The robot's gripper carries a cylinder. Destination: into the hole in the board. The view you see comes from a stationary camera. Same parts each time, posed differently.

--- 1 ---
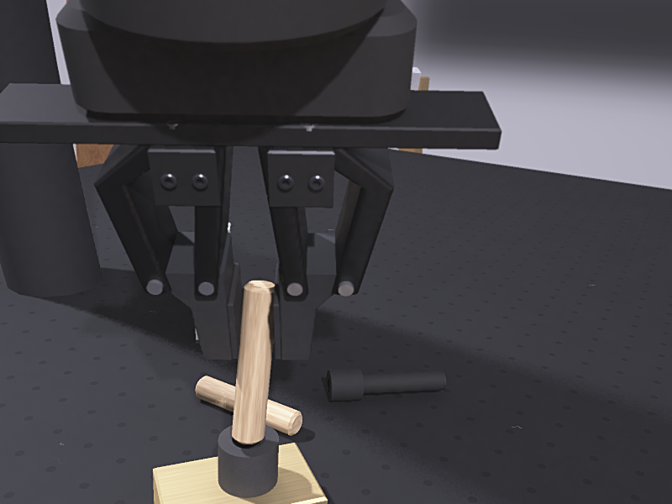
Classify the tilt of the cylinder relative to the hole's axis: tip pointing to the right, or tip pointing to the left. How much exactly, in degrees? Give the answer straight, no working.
left, 4°
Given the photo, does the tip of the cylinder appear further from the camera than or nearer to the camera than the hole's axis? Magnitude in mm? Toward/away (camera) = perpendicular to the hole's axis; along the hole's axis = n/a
nearer, 3.8 mm

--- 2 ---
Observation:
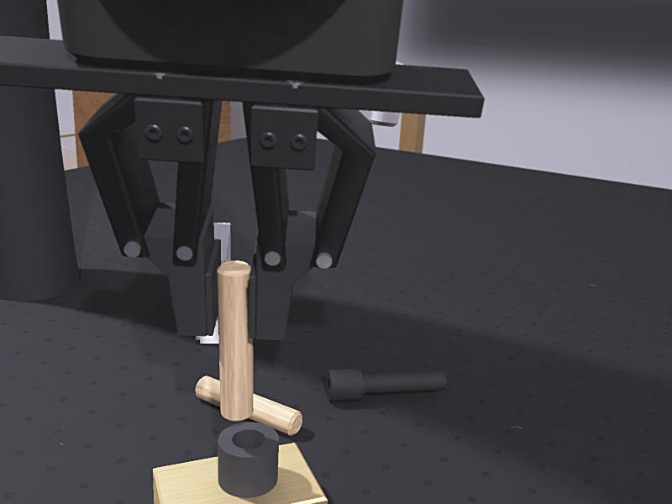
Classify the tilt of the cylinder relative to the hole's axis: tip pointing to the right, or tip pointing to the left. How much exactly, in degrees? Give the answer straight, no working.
right, 1°

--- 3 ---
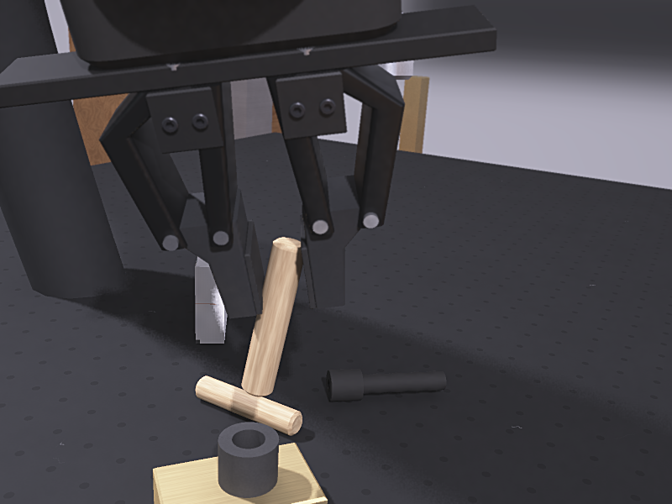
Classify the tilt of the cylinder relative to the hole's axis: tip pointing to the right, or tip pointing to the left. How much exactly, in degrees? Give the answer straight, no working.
left, 10°
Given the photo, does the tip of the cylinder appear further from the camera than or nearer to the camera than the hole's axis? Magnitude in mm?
further, 3.8 mm

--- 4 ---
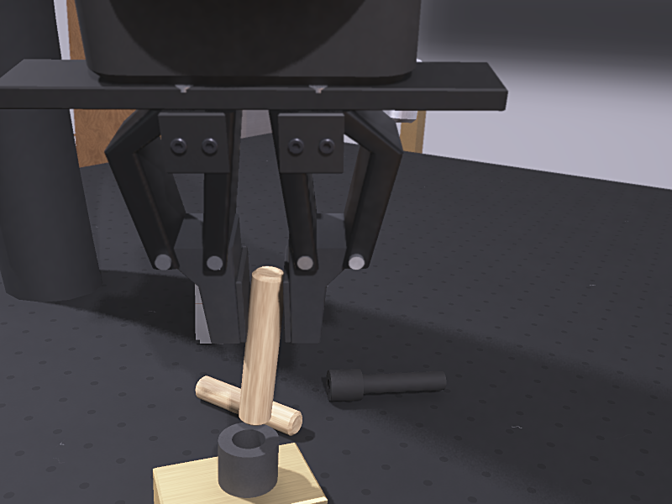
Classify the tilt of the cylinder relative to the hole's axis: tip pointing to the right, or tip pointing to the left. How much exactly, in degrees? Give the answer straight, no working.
left, 4°
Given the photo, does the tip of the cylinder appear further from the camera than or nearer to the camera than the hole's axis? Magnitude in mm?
nearer, 0.3 mm

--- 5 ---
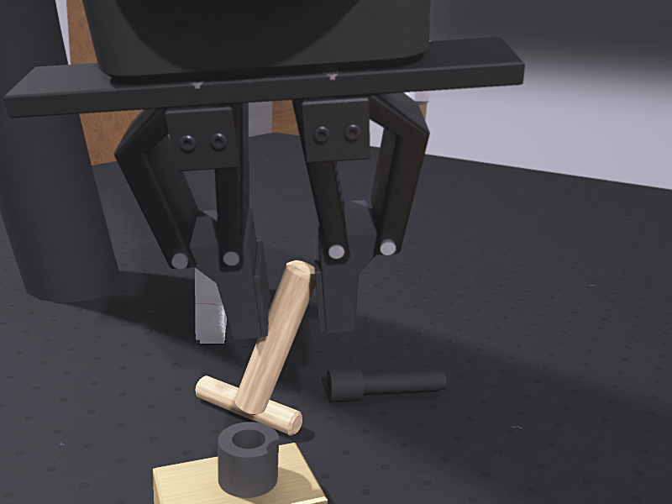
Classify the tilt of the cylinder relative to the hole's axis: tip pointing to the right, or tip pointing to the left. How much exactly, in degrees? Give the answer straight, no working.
left, 17°
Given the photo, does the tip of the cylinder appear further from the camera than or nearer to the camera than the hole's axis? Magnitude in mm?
0.0 mm

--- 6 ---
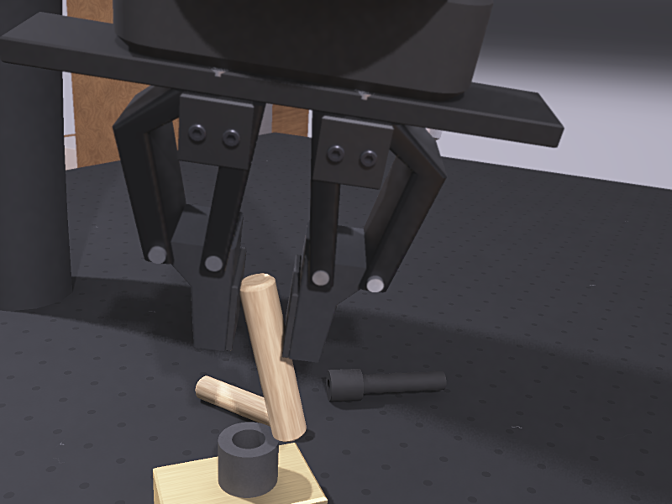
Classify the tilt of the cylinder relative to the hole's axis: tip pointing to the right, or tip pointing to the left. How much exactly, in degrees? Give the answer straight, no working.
right, 13°
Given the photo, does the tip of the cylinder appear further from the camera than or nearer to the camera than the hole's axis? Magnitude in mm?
nearer, 15.5 mm

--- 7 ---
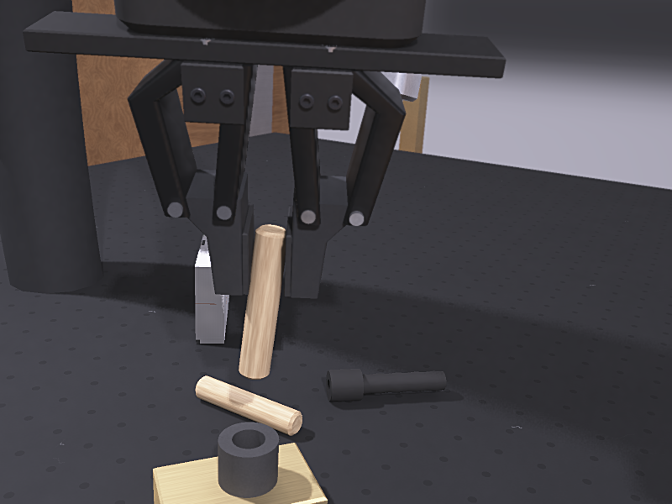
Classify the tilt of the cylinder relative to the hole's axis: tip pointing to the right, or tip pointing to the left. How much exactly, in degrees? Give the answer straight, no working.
left, 6°
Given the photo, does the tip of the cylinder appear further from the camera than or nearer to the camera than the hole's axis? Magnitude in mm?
further, 14.0 mm

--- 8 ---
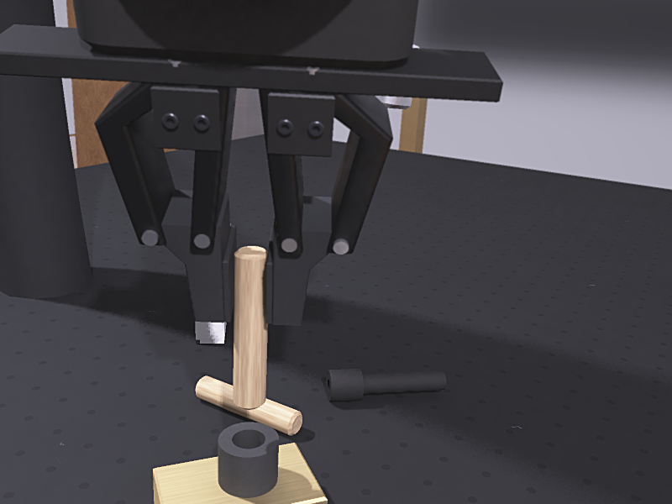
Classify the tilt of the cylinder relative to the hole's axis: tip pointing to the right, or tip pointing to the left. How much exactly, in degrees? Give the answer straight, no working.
0°
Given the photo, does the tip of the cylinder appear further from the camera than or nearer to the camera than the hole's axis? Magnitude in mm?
0.0 mm
